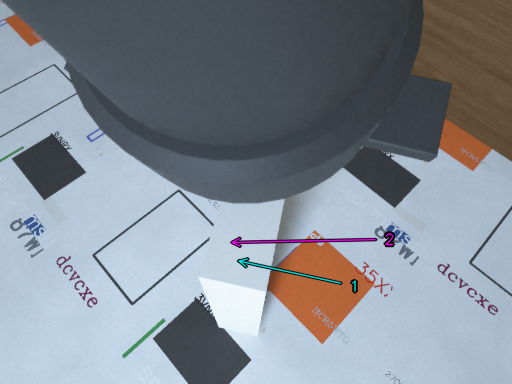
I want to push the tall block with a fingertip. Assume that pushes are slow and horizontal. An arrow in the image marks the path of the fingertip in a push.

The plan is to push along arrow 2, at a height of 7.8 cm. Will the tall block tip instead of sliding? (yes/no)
yes

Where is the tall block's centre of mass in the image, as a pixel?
[246, 269]
